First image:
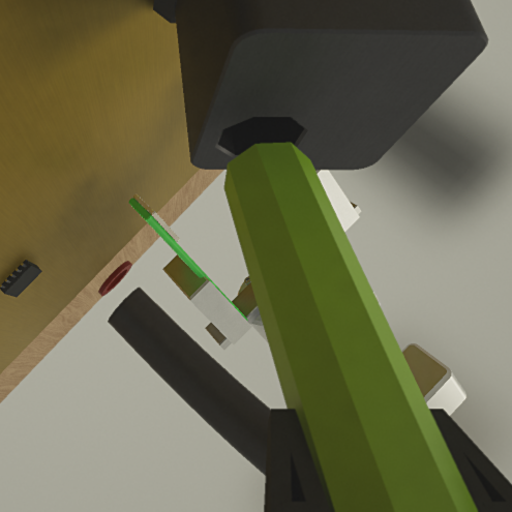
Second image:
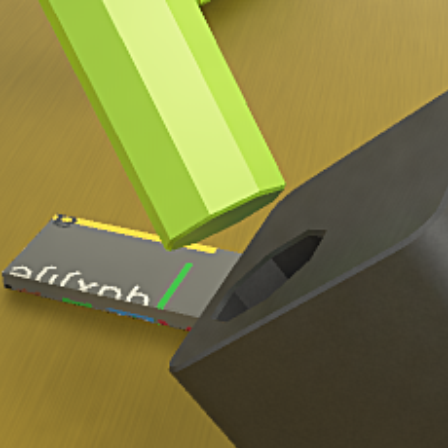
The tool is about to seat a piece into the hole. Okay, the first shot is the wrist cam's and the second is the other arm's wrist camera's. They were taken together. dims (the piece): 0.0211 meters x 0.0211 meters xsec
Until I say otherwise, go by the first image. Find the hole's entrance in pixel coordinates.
x=260, y=138
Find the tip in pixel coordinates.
x=265, y=172
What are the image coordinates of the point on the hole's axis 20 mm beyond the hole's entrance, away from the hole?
x=272, y=208
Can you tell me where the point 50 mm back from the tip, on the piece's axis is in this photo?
x=334, y=354
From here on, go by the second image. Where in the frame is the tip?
x=226, y=220
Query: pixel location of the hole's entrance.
x=267, y=275
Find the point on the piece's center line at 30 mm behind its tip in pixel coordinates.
x=141, y=51
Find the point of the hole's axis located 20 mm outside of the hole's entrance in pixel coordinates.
x=190, y=178
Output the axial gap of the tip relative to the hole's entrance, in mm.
11.0 mm
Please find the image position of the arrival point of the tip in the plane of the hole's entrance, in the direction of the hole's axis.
x=267, y=271
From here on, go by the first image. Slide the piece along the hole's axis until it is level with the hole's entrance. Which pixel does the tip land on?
x=259, y=135
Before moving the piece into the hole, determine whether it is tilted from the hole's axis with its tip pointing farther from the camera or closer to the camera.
farther
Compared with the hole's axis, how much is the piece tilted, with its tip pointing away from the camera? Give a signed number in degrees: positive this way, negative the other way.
19
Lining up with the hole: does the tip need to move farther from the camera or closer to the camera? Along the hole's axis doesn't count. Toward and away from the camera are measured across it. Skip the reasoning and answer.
farther
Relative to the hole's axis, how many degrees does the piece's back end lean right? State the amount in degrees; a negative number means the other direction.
8
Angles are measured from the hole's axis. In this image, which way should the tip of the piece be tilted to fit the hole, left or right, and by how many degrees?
Right, 8 degrees
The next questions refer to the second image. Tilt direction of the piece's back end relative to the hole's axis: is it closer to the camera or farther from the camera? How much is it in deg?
farther, 17°
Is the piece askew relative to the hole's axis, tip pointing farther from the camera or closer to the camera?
closer
